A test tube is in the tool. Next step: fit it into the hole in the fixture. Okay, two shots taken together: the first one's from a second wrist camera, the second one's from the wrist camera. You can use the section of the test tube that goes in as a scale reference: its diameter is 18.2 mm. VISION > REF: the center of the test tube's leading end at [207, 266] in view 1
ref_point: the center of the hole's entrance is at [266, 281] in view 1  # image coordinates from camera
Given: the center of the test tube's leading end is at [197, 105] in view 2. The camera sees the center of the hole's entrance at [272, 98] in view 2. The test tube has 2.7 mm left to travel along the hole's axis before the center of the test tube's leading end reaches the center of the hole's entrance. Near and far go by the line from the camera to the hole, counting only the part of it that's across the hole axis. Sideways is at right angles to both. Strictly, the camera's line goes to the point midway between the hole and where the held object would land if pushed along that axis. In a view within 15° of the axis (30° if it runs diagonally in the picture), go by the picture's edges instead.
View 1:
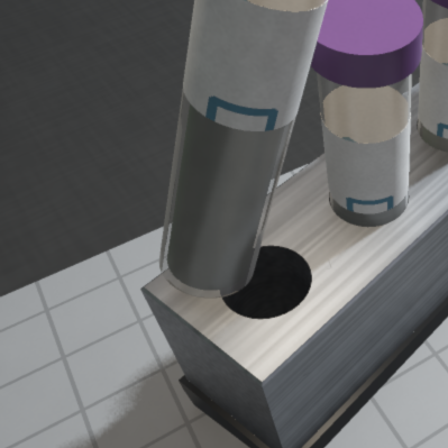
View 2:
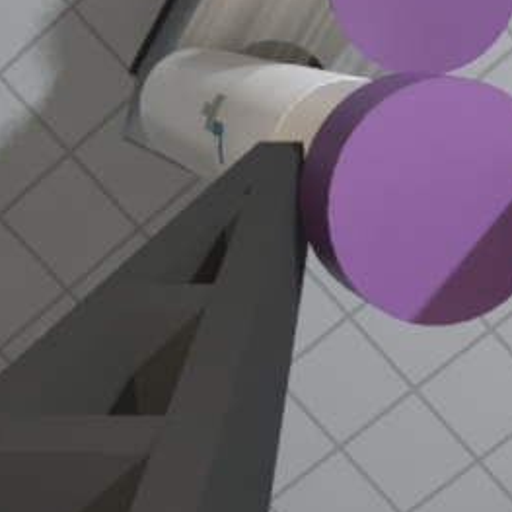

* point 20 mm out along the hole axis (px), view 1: [252, 224]
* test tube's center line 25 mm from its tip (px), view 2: [239, 122]

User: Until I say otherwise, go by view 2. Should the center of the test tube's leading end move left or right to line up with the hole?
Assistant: right

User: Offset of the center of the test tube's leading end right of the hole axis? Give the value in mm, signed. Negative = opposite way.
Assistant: -12
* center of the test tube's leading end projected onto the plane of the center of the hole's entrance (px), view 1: [209, 273]
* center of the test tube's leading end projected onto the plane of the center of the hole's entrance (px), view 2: [197, 101]
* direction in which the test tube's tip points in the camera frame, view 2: [-0.37, -0.15, 0.92]

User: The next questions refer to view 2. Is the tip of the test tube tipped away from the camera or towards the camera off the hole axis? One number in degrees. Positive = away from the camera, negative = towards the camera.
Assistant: 10.1

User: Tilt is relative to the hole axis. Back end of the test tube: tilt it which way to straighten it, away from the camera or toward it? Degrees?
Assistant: Away from the camera, 10.1°

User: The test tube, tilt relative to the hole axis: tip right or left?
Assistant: left
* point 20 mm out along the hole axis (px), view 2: [277, 135]
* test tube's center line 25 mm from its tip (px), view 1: [224, 182]

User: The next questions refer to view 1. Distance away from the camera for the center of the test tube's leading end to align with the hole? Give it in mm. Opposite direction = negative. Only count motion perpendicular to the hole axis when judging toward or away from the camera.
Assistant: -6

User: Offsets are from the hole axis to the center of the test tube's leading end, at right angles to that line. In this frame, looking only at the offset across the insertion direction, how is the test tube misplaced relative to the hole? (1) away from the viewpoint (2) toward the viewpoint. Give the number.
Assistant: 1
